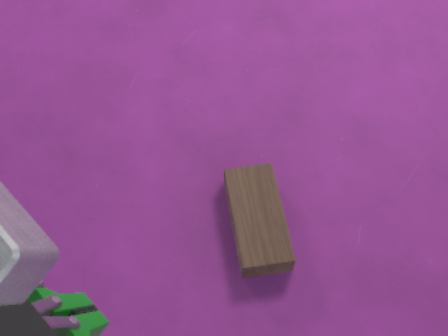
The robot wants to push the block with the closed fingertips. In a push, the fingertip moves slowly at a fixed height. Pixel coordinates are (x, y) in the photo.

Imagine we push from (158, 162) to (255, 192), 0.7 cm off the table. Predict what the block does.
It slides, and turns clockwise by about 35° (seen from above).
